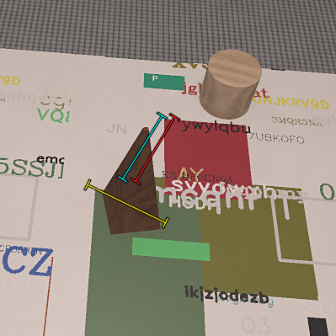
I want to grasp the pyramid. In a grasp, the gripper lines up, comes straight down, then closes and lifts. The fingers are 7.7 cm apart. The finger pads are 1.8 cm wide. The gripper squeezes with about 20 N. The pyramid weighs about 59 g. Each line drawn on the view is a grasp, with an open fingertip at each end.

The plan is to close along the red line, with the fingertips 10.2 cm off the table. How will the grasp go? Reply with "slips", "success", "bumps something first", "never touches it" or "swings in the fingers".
slips
